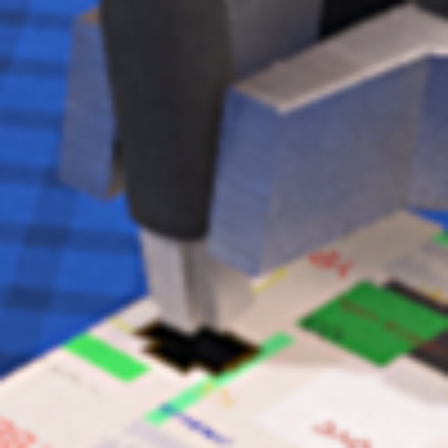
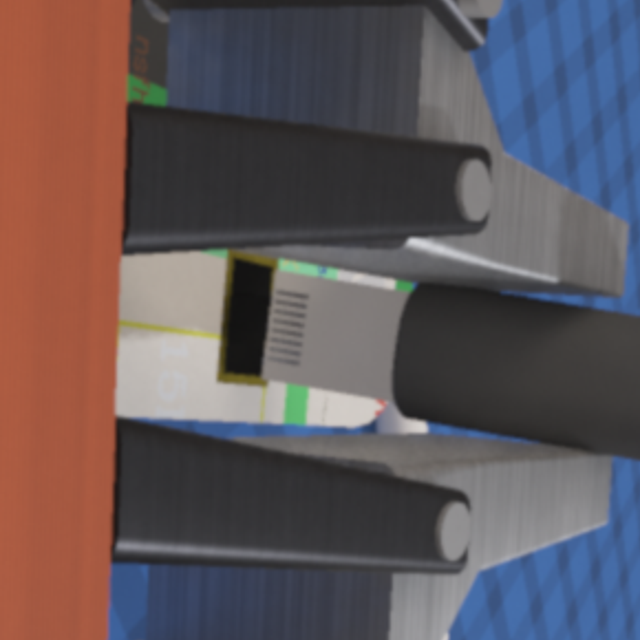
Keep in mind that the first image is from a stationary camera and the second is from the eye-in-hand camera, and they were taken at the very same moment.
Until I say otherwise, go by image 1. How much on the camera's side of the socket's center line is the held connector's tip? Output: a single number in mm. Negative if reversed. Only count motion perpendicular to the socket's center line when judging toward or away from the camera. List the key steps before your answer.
Image 1: tip at (203, 304), socket at (197, 341)
Image 2: tip at (280, 325), socket at (248, 318)
Let g be the gap along the axis, d the offset away from image 1's camera, and s the offset to the right in image 1
s ≈ 0.4 mm
In image 1 it looks 4.6 mm out along the axis: 0.83 g + 0.55 d = 4.6
In image 2 it looks 3.3 mm out along the axis: 0.82 g - 0.45 d - 0.34 s = 3.3
Solving: g = 4.8 mm, d = 1.1 mm
=> -1.1
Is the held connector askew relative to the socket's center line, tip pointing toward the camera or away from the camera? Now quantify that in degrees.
away, 5°
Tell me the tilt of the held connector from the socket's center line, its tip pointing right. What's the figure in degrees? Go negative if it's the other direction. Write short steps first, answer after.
Tip at (203, 304)
30 mm back along its center line: (176, 106)
If it were straight, that would be at (215, 94)
The difference has a component of 38.2 px left
At about 8.3 px/mm, that's 38.2 / 8.3 = 4.6 mm
Its tail end leans asin(4.6 / 30) = 9° that way, so its tip points right
=> 9
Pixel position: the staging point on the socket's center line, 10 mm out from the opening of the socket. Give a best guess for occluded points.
(201, 274)
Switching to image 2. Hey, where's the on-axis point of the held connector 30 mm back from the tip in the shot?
(552, 373)
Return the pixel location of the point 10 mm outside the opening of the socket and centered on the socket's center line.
(329, 327)
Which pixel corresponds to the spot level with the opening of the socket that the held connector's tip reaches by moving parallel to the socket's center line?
(241, 321)
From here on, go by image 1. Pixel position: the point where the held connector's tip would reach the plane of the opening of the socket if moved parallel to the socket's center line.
(201, 336)
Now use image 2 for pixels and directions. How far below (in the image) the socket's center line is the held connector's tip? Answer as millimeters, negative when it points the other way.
0.4
